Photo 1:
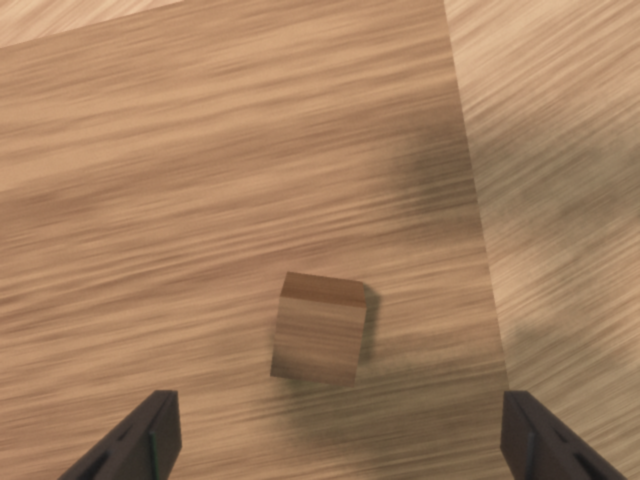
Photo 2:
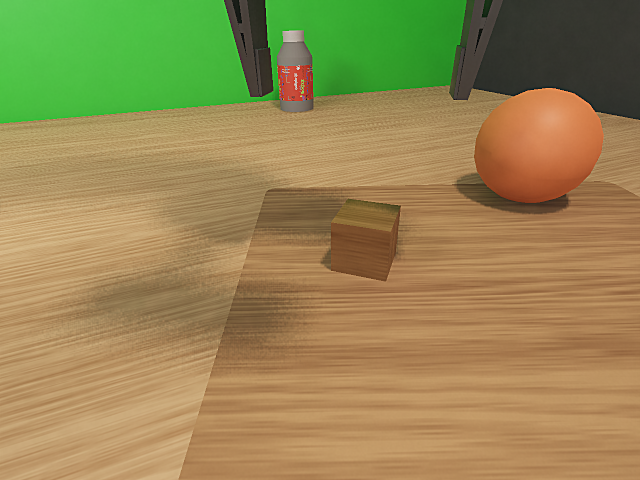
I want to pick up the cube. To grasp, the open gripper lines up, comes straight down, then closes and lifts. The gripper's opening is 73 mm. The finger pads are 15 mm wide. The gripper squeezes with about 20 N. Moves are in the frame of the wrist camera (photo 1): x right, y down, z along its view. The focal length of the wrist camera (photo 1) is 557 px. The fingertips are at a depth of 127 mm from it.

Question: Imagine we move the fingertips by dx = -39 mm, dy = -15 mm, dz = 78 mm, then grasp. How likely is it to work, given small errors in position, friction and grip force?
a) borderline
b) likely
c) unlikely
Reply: c
